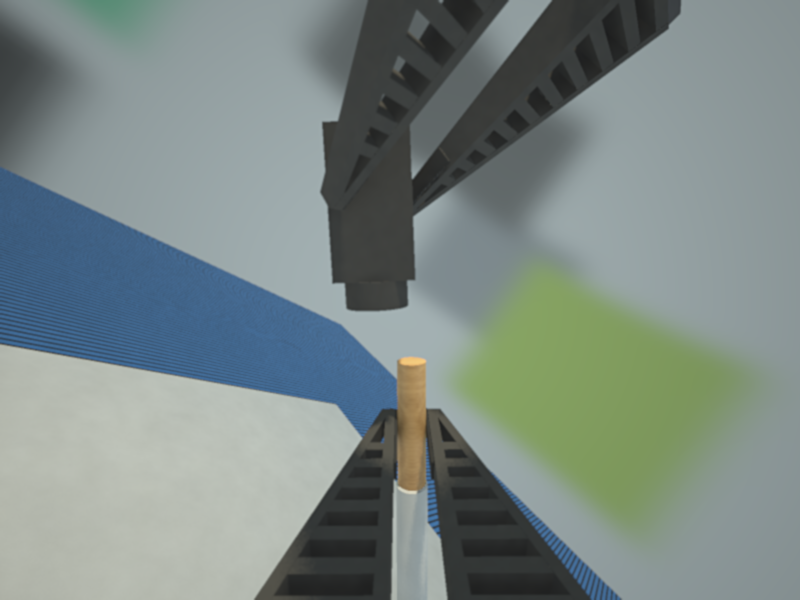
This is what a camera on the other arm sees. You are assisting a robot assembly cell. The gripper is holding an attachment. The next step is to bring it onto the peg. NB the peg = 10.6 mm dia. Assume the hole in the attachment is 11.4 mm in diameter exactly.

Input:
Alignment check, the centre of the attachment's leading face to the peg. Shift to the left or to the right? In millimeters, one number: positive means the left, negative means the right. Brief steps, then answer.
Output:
Leading end at (377, 307), peg at (411, 361)
Gap along the axis ≈ 20.5 mm
Pushed straight on, it lands at (378, 364)
Its miss has a component of 33.2 px to the left
Scale that way ≈ 2.78 px/mm
Offset = 33.2 / 2.78 = 11.9 mm
Answer: -11.9

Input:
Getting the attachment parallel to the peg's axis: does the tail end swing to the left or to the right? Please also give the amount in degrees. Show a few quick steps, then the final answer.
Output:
Leading end at (377, 307)
30 mm back along its center line: (373, 218)
If it were straight, that would be at (376, 219)
The difference has a component of 3.1 px to the left
At about 2.96 px/mm, that's 3.1 / 2.96 = 1.0 mm
Its tail end leans asin(1.0 / 30) = 2° that way, so its leading end points to the right
Answer: 2° right

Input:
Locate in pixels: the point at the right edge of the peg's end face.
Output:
(425, 360)

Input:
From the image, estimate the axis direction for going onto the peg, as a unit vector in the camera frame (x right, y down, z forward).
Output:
[0.01, 0.99, 0.10]

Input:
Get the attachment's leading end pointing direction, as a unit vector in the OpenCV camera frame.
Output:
[0.04, 0.99, 0.11]
